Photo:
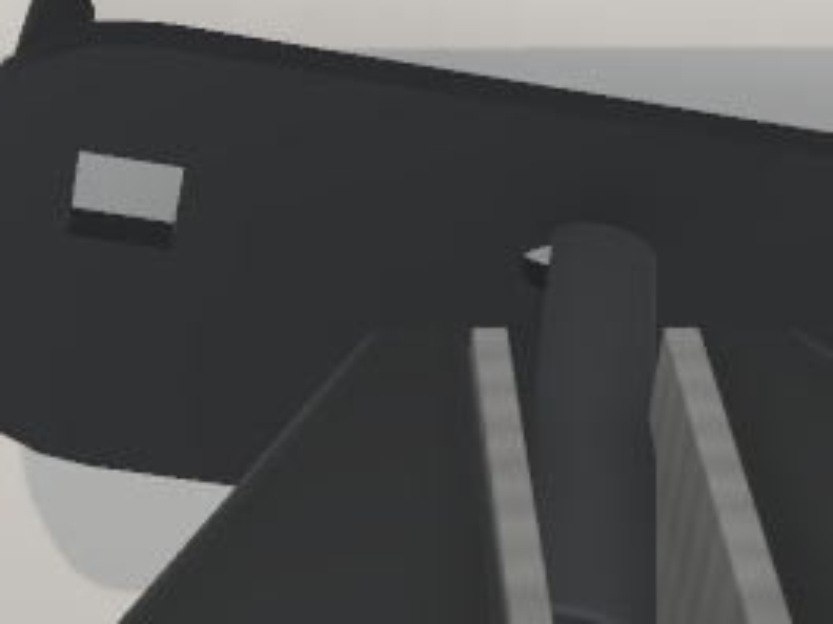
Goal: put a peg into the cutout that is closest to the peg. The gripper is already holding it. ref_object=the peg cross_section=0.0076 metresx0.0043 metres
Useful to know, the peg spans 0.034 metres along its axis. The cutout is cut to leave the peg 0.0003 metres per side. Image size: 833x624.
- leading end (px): [603, 245]
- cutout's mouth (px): [571, 271]
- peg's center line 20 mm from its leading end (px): [593, 444]
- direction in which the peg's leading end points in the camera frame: [0.22, -0.50, 0.84]
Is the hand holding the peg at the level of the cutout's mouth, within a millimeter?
yes
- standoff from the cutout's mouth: 1 mm
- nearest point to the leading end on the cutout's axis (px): [573, 278]
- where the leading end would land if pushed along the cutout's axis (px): [602, 238]
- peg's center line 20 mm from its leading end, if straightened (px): [658, 458]
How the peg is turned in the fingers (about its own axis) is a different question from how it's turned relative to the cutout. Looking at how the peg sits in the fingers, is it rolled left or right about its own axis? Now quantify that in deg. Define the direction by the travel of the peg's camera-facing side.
10° right
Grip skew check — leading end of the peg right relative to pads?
yes
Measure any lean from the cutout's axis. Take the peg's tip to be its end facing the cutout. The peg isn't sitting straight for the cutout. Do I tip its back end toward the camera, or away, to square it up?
Away
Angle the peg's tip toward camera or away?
toward
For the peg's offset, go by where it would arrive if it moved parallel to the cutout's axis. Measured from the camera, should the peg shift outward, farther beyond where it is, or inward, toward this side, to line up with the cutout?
Outward
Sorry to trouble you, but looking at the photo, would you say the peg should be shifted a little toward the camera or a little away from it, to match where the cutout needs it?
away
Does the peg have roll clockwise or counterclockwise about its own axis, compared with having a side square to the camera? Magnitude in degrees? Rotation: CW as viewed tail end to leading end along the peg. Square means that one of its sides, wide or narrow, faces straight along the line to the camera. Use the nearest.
13° clockwise
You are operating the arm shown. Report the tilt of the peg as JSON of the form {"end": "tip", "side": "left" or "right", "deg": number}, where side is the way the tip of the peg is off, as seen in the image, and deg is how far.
{"end": "tip", "side": "right", "deg": 10}
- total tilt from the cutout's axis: 12°
